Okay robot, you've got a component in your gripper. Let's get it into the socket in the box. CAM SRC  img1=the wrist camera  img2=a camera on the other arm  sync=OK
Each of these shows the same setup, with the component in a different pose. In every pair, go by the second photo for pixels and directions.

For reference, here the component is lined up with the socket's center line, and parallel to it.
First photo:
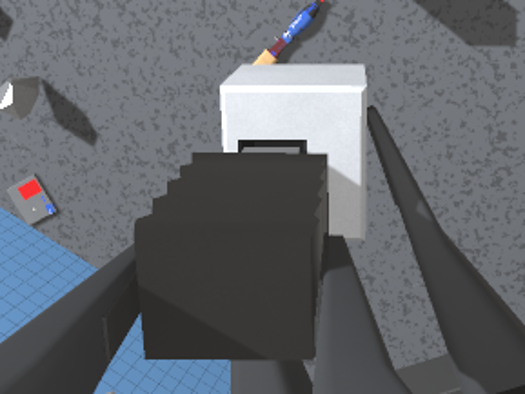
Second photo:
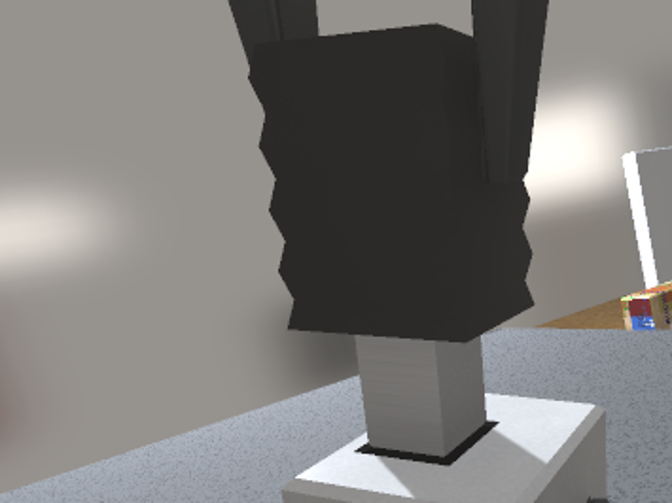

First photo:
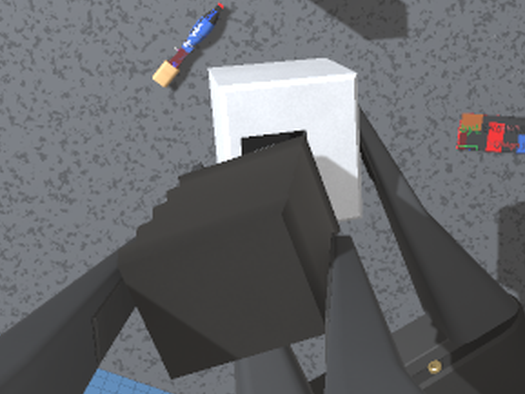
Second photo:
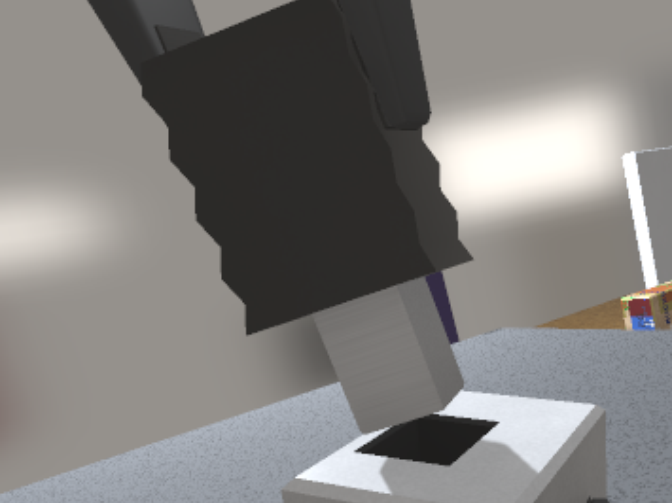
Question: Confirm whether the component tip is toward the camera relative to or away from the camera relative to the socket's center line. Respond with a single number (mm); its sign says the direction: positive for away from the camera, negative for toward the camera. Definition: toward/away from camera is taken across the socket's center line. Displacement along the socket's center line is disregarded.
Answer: 1

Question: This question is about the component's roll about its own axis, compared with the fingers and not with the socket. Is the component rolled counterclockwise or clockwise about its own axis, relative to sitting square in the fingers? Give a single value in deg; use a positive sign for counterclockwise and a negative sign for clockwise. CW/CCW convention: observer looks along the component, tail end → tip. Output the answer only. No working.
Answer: 19

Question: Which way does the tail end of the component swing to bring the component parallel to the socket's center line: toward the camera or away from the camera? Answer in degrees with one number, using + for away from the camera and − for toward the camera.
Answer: -10

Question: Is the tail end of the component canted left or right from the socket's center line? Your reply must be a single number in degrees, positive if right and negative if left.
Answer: -15
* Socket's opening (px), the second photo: (430, 436)

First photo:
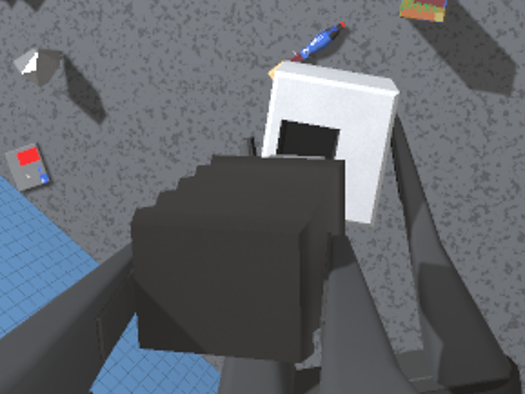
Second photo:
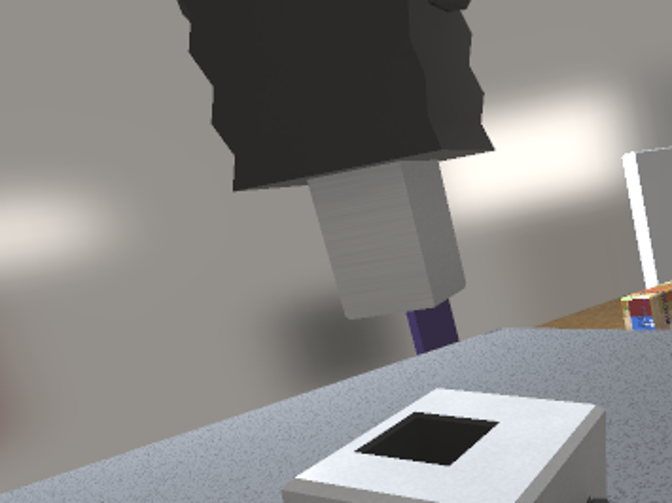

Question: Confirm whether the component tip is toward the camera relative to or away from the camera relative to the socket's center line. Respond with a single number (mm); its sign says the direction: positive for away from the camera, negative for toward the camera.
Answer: -2

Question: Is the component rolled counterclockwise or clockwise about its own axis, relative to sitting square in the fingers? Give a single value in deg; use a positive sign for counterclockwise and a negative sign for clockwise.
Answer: 0

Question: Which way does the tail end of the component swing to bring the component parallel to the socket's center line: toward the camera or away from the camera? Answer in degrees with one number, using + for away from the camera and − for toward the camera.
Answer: -3

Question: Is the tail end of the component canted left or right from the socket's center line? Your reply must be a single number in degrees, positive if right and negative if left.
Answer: -8
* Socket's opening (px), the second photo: (430, 436)
